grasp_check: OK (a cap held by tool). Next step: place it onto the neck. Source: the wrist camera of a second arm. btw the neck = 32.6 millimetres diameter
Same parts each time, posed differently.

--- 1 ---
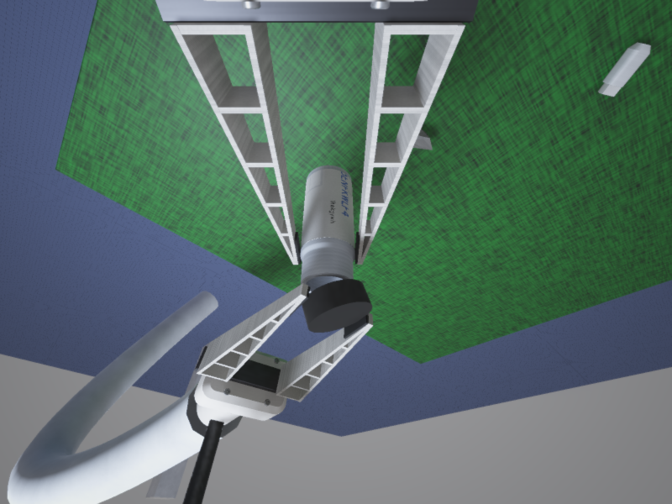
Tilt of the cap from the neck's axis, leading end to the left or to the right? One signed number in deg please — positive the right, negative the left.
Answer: -18
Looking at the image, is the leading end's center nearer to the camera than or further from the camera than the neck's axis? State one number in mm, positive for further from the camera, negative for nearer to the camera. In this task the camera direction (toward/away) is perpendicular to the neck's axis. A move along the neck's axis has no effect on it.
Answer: -6.6
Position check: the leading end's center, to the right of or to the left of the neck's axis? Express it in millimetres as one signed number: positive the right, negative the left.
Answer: 3.6
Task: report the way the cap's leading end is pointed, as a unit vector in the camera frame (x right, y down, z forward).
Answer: [-0.31, -0.80, 0.52]

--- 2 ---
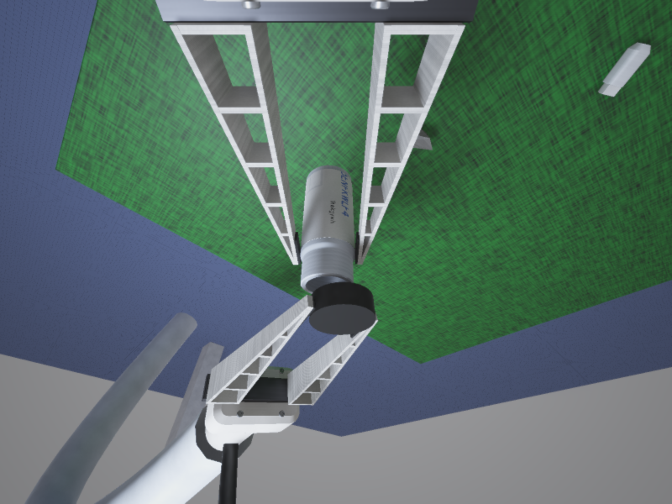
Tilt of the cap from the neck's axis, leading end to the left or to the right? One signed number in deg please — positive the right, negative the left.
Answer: -1
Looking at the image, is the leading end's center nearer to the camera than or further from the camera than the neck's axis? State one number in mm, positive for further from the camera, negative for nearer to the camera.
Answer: -1.7
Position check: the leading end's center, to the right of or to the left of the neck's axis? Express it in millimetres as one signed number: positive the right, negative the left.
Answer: 8.7
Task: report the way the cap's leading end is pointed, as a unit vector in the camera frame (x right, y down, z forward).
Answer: [-0.02, -0.76, 0.65]

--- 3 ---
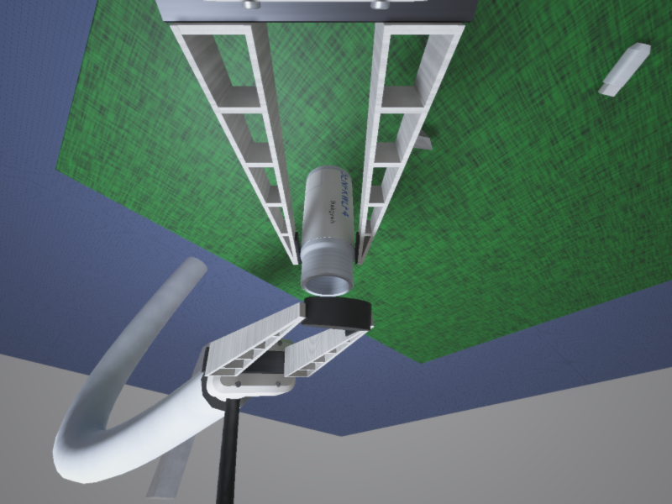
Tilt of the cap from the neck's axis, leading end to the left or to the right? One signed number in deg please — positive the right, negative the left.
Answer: 4
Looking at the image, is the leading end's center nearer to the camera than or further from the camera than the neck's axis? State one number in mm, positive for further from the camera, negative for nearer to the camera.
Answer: -11.3
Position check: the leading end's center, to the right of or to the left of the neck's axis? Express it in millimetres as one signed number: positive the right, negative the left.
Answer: 6.3
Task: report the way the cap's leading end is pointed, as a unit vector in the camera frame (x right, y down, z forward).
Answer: [0.08, -0.95, 0.31]

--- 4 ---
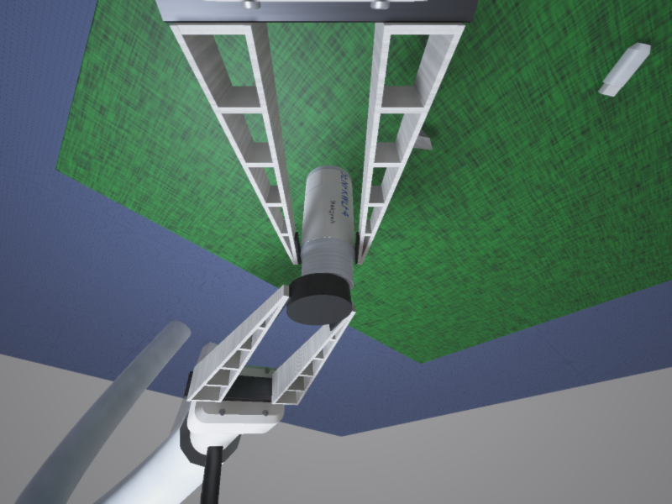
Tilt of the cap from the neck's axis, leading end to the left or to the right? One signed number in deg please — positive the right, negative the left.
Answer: -4
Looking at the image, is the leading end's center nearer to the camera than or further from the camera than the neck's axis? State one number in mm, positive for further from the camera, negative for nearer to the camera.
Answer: -2.8
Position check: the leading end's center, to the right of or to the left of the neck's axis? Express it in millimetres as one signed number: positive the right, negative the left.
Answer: -5.0
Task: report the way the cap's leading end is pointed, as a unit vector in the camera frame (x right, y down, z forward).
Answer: [-0.07, -0.78, 0.63]

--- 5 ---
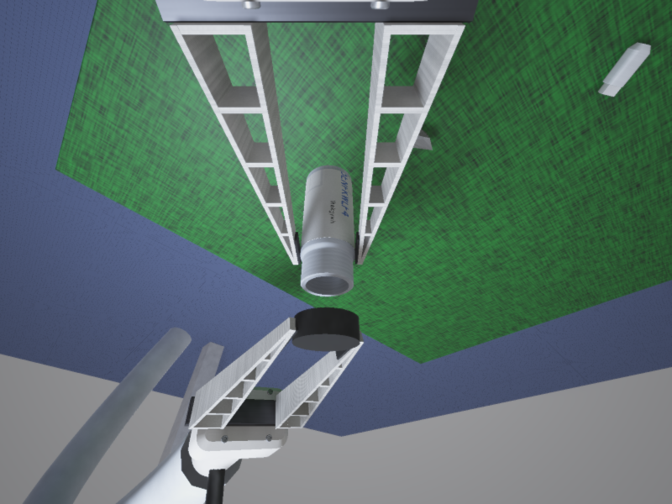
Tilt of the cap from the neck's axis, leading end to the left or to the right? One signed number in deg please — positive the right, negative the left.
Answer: 0
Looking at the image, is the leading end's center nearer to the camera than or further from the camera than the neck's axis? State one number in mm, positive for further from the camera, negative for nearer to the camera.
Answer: 0.0
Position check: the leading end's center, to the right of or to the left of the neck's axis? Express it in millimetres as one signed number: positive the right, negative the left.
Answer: 0.0
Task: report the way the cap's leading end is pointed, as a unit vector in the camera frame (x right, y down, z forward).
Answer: [0.00, -0.84, 0.54]

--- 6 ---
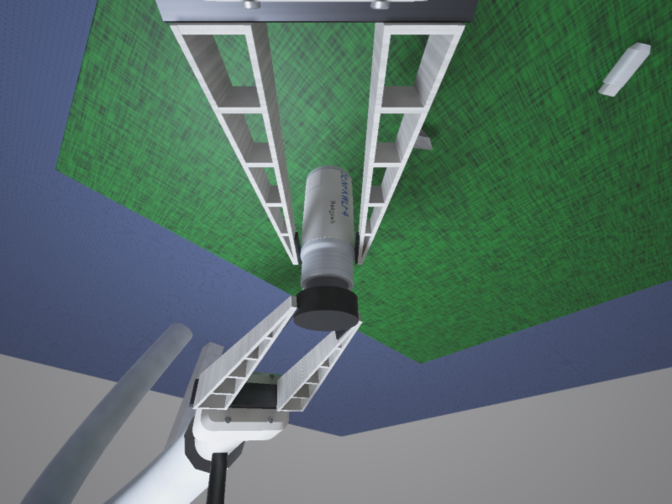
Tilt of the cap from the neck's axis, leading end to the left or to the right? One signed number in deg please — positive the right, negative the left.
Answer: 0
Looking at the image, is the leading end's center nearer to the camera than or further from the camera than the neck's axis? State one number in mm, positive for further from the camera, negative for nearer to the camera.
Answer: -0.2
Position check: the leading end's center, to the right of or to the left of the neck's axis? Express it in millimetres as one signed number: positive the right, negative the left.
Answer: -0.2
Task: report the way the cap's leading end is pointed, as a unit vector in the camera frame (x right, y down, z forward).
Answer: [0.00, -0.84, 0.54]

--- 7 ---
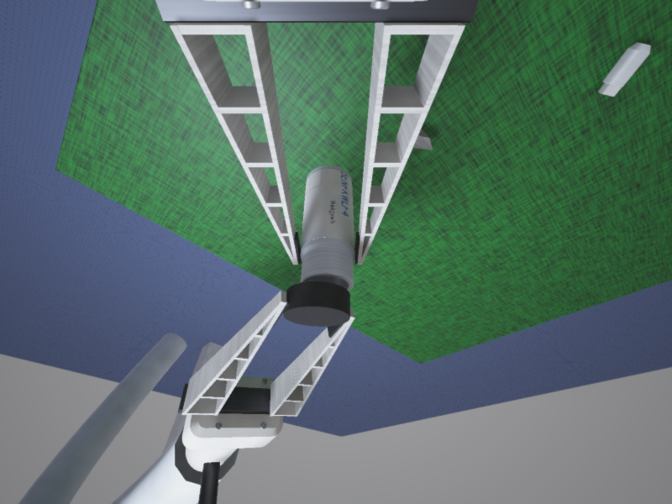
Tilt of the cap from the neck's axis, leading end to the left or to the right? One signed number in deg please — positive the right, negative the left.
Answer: 1
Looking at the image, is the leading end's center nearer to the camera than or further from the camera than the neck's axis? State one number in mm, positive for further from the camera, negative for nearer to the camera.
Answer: -4.8
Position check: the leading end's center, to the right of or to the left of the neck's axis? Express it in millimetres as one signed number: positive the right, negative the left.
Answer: -5.2
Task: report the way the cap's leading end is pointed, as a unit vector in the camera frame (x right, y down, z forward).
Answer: [0.02, -0.86, 0.51]

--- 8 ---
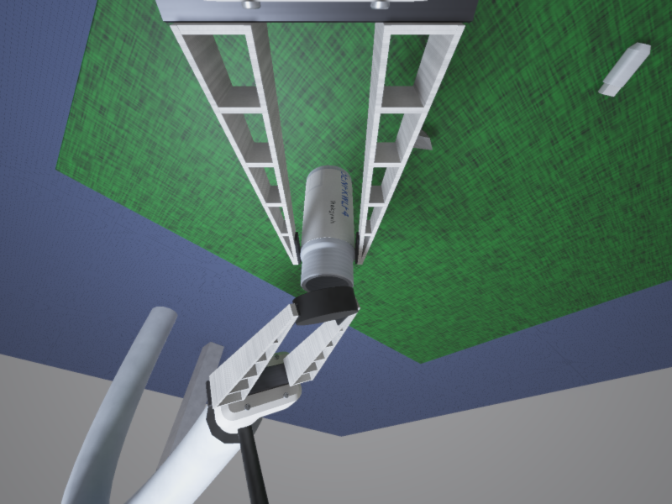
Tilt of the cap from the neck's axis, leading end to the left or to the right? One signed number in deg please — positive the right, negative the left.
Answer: -13
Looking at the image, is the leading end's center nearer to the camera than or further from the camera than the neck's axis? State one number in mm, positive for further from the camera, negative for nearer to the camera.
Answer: -0.3
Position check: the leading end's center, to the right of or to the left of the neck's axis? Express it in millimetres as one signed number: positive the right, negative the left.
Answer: -2.4
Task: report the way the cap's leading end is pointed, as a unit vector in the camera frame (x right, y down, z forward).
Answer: [-0.21, -0.92, 0.33]
